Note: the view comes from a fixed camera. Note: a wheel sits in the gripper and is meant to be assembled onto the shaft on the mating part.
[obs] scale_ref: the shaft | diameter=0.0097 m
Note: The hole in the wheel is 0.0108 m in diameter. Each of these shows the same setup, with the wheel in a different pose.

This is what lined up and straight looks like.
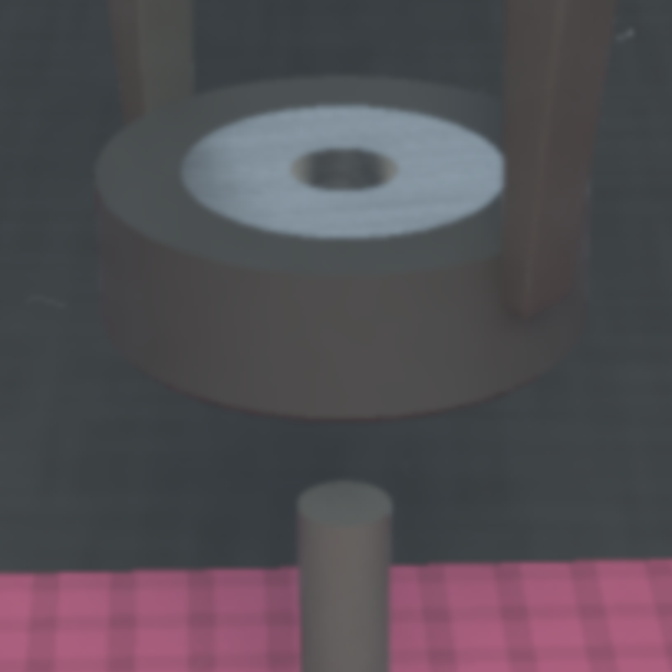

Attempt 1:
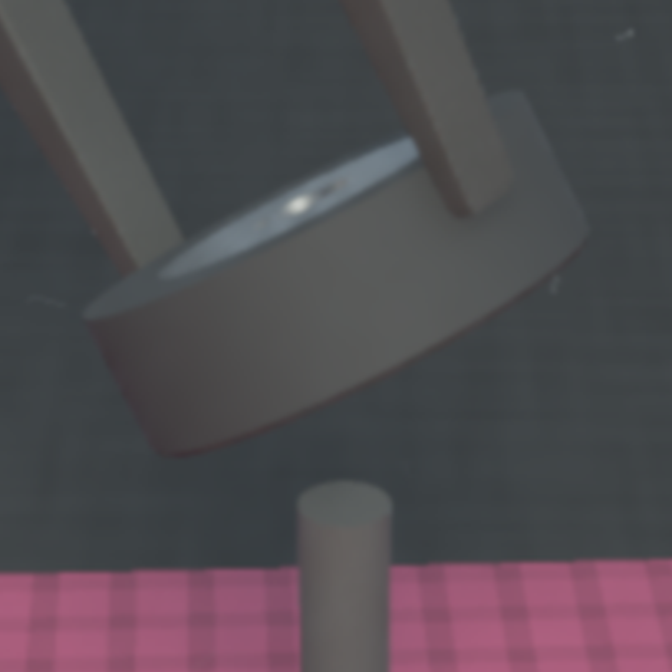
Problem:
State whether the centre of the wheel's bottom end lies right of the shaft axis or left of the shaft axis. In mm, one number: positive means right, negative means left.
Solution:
+2.9
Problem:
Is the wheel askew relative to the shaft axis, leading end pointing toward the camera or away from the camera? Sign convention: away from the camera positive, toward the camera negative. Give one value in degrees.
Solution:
-17
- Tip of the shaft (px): [344, 503]

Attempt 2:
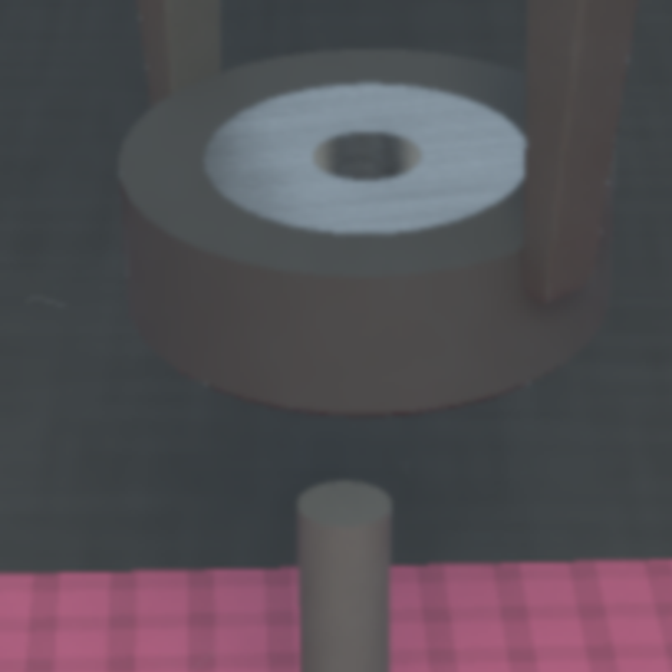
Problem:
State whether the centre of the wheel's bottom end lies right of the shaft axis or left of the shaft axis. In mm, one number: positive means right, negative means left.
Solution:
+2.5
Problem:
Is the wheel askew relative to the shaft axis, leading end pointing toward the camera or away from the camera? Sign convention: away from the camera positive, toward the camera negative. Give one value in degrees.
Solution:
+4
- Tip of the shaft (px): [344, 503]

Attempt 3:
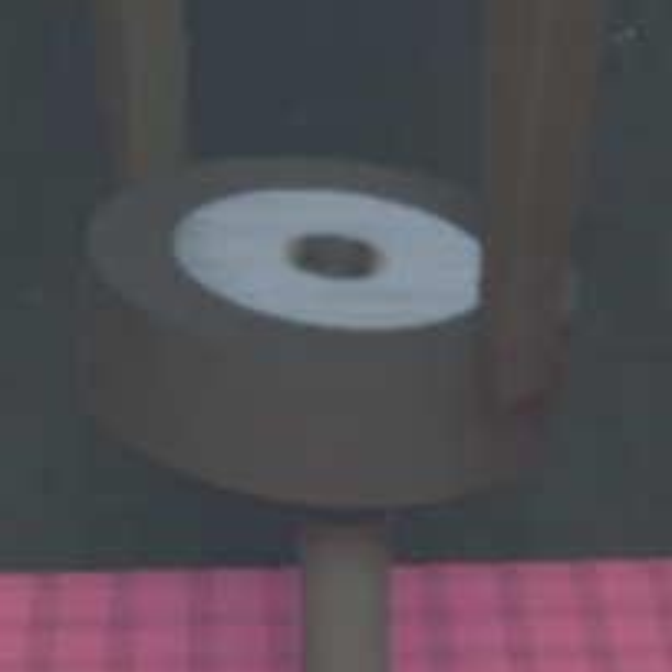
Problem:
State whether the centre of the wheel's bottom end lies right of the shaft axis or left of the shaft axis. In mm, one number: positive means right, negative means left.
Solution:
-2.6
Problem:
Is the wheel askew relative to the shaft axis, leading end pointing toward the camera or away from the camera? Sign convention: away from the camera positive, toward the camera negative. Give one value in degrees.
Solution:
-1
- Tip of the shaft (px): [344, 503]

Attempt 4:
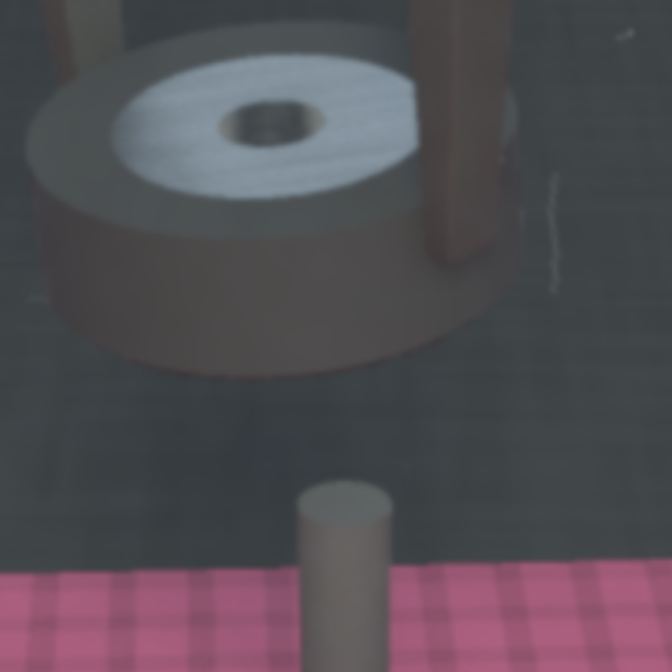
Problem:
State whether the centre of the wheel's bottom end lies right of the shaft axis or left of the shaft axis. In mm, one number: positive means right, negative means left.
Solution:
-6.0
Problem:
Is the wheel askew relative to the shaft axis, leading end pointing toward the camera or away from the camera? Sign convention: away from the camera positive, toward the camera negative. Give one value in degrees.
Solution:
+3
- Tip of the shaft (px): [344, 503]

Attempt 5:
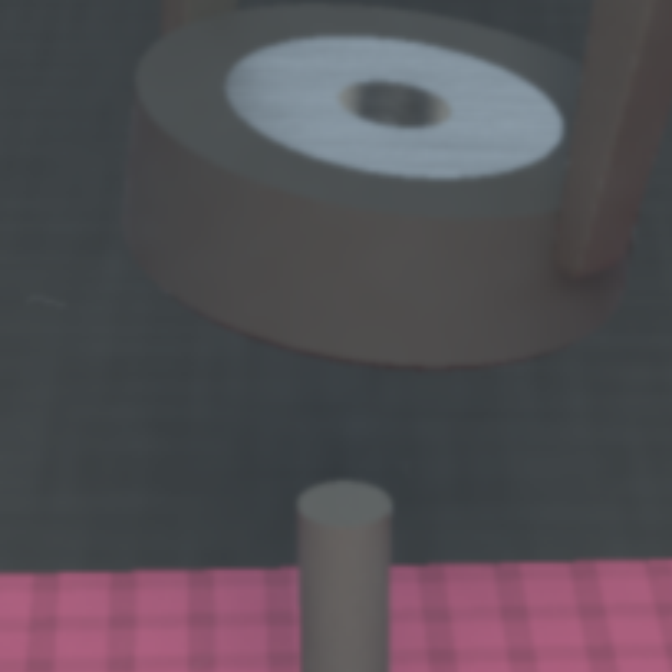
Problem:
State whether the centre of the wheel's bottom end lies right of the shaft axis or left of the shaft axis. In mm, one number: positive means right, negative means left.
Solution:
+3.0
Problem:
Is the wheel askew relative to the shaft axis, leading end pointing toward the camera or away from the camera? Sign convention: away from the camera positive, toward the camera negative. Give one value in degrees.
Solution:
+1
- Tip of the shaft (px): [344, 503]

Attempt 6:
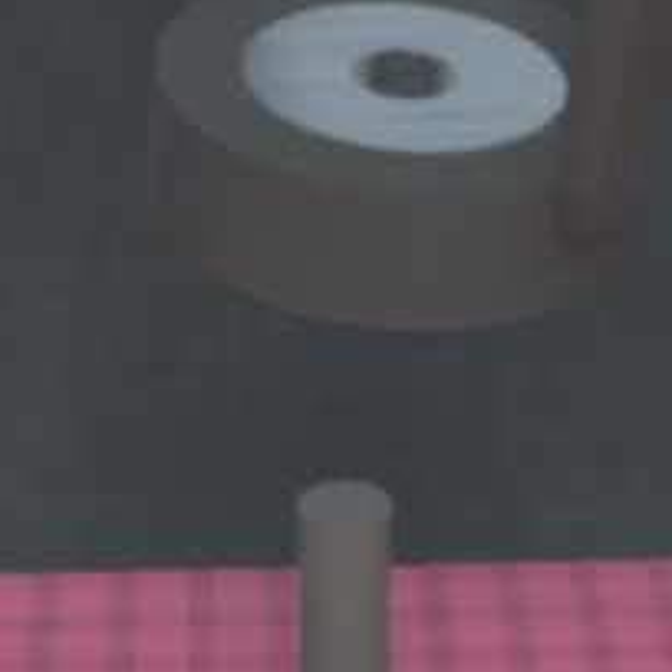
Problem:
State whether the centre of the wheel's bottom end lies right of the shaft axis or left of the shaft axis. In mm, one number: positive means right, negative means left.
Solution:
+4.7
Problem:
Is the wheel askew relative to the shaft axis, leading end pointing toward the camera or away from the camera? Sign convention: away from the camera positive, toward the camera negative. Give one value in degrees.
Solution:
+5
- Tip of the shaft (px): [344, 503]

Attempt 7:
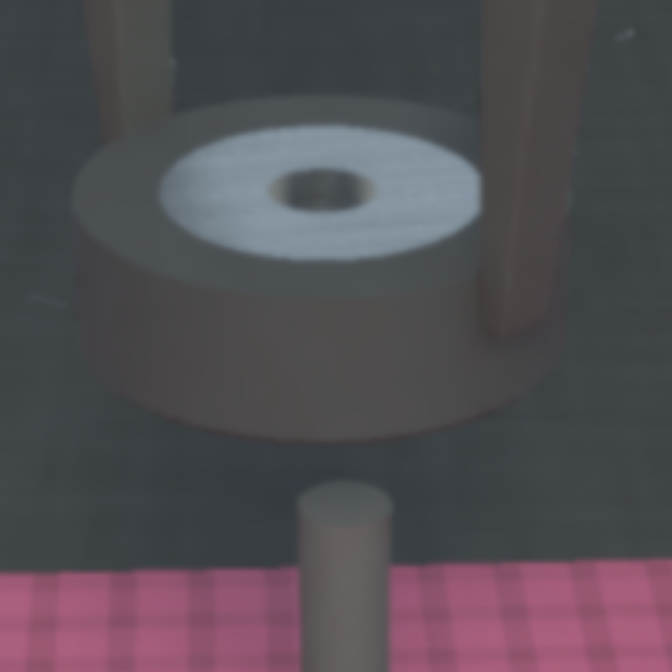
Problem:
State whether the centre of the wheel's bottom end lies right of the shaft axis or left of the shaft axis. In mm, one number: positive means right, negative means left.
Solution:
-2.1
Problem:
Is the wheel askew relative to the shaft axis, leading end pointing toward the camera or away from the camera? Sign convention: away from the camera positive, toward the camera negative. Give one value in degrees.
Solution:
0
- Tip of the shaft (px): [344, 503]
